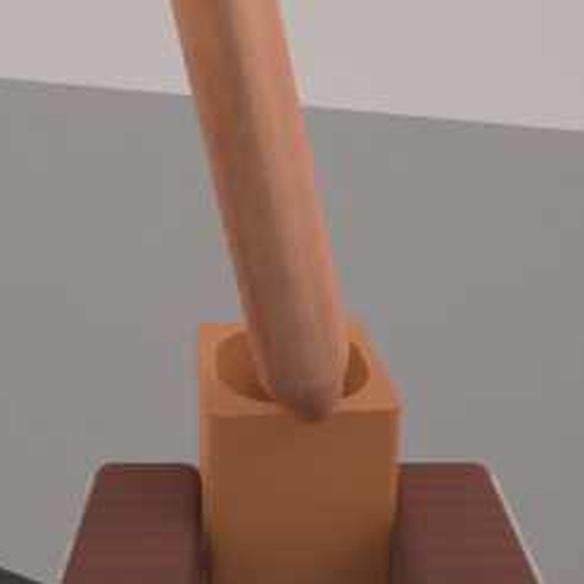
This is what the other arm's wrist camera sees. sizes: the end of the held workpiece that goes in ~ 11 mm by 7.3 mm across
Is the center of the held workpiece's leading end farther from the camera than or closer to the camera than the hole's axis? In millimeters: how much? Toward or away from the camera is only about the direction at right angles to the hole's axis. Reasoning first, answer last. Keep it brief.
Leading end at (314, 405), hole at (290, 362)
Gap along the axis ≈ 0.6 mm
Pushed straight in, it lands at (314, 412)
Its miss has a component of 49.0 px closer to the camera
Scale that way ≈ 4.9 px/mm
Offset = 49.0 / 4.9 = 10.0 mm
So: Closer, 10.0 mm
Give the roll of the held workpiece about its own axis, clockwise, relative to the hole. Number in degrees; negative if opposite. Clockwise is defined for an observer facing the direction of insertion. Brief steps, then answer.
Across its leading end, its midline runs from (289, 409) to (339, 402)
Matched to the hole, that would run from (289, 411) to (339, 399)
So it's rolled about 15° clockwise
So: 15
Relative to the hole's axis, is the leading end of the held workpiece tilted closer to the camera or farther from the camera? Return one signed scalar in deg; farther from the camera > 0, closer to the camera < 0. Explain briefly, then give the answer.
If it were straight, the held workpiece would be seen about 63° from end-on
It's seen about 65° from end-on
Its back end leans 65 - 63 = 2° farther from the camera, so its leading end points closer to the camera
So: -2
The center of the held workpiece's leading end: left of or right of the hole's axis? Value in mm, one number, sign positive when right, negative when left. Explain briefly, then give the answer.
Leading end at (314, 405), hole at (290, 362)
Gap along the axis ≈ 0.6 mm
Pushed straight in, it lands at (314, 412)
Its miss has a component of 24.8 px right
Scale that way ≈ 11.12 px/mm
Offset = 24.8 / 11.12 = 2.2 mm
So: 2.2
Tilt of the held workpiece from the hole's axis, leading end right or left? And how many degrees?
Right, 13 degrees
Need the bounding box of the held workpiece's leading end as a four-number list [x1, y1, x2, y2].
[287, 388, 340, 424]
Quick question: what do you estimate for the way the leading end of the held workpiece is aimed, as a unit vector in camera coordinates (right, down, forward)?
[0.21, 0.93, 0.29]
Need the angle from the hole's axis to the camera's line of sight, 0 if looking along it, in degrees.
65 degrees
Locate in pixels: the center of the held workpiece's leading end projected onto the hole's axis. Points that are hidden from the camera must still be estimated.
(290, 356)
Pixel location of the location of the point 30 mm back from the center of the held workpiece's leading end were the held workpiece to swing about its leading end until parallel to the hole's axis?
(324, 51)
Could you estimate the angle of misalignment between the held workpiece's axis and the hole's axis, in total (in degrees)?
13 degrees
